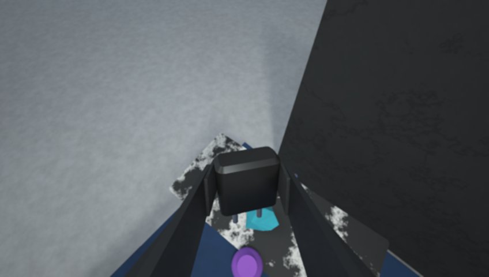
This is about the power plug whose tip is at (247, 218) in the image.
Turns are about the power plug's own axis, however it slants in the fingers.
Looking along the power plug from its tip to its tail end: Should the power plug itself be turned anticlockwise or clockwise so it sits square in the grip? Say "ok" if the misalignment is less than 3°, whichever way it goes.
Anticlockwise

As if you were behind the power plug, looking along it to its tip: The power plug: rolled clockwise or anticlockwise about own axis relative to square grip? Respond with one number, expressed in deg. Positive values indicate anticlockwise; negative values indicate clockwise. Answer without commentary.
15

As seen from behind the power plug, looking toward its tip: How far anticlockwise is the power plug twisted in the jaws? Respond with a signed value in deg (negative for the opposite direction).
15
